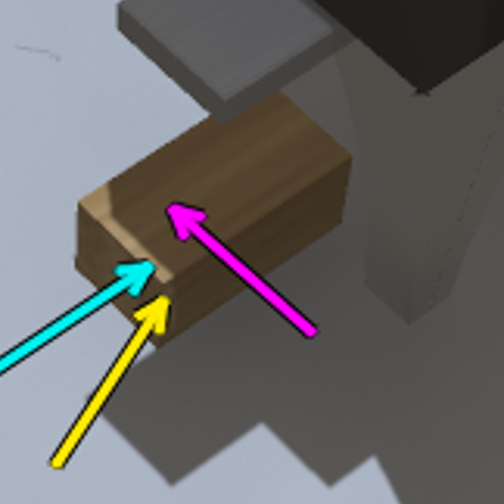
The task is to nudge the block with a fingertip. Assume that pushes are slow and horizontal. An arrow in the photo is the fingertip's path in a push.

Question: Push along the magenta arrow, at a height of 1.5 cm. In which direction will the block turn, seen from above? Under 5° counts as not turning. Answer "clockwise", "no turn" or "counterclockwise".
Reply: clockwise
